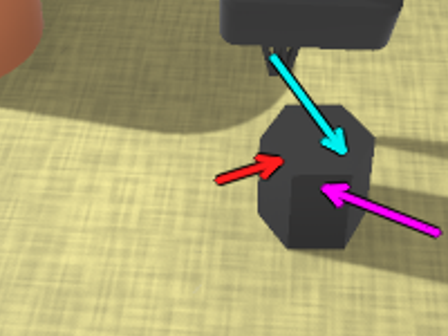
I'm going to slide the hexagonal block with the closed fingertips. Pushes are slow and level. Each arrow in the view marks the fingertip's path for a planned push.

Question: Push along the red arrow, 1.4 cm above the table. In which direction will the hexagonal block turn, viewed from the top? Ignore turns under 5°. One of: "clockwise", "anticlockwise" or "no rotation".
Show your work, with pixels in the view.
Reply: The push goes from [218, 180] to [278, 161].
In the view, it goes mostly right.
The center of mass is at [314, 176]. Projected to the push's height, it's at [314, 184].
The push's line passes above the center of mass.
Pushing right, above the center of mass, turns it clockwise.
Answer: clockwise
